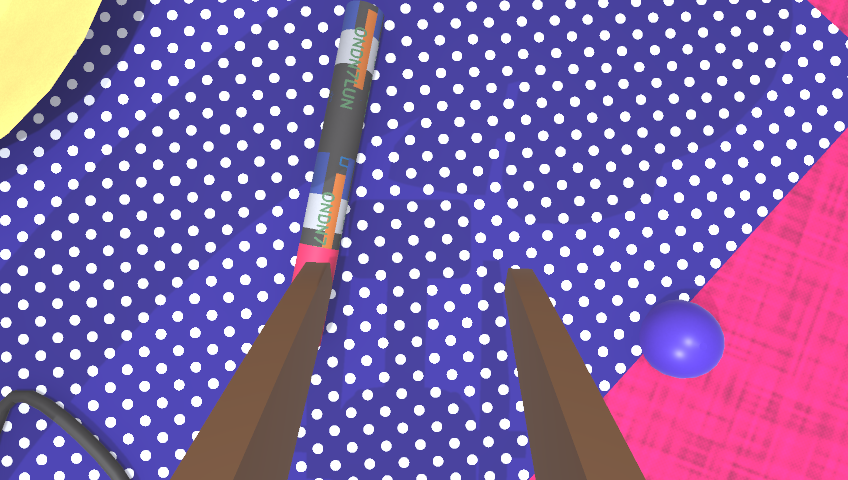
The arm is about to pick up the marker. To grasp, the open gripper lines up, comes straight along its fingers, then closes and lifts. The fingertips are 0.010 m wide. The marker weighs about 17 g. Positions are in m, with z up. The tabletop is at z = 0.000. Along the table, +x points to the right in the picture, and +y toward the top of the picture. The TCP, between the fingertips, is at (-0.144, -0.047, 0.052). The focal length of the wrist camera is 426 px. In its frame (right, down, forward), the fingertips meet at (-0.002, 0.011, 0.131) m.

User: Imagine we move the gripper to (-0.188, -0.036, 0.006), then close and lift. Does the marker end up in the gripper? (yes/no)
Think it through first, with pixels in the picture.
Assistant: Open fingertips: (249, 239) and (378, 243)
Their height above the table: 0.006 m
Way in: clear.
The fingers overlap it by 0.016 m from their tips.
Width at the pads: 0.018 m
Once gripped, the pads press on it head-on.
Weight: about 17 g
Center of mass: (333, 176)
The pads can hold that.
Answer: yes
